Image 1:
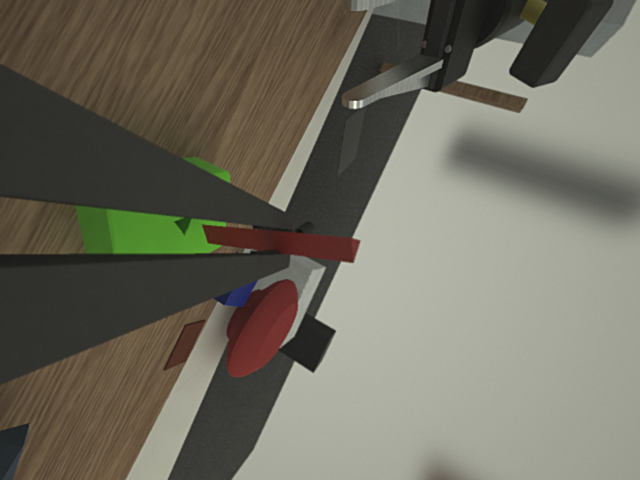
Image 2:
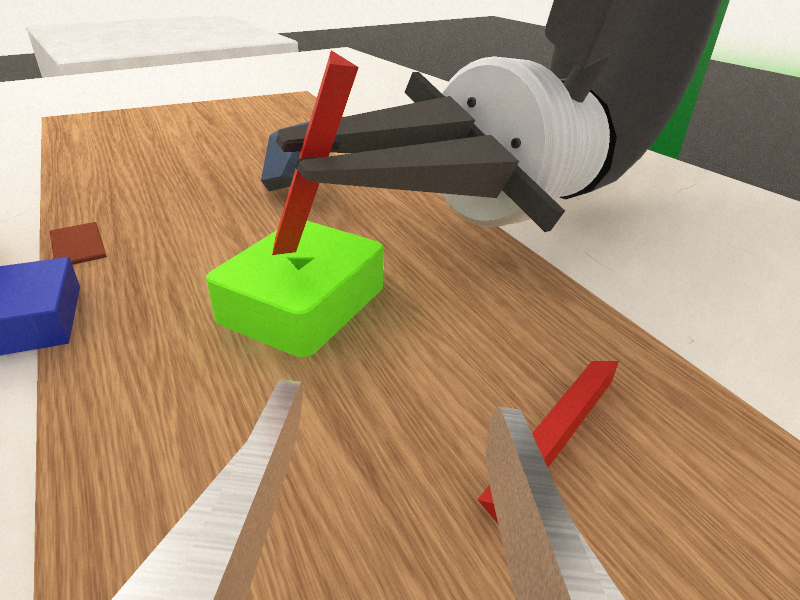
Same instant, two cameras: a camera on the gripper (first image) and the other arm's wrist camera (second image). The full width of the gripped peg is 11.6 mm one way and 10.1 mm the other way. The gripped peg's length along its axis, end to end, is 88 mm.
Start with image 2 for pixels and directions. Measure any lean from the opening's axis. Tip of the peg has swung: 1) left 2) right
1
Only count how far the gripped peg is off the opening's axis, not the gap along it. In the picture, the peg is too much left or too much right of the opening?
Too much left
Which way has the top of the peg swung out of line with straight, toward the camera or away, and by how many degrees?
Toward the camera, 13°
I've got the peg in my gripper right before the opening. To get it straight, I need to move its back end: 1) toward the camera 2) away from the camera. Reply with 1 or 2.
2
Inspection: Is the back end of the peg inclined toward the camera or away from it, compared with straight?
The back end is inclined 13° toward the camera.
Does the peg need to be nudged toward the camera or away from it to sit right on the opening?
Away from it
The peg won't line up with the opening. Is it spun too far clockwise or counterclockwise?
It's spun 26° too far clockwise.
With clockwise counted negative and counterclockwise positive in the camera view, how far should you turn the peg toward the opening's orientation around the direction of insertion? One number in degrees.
+26°
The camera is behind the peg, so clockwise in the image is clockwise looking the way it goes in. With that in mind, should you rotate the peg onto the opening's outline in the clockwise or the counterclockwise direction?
Rotate it in the counterclockwise direction.
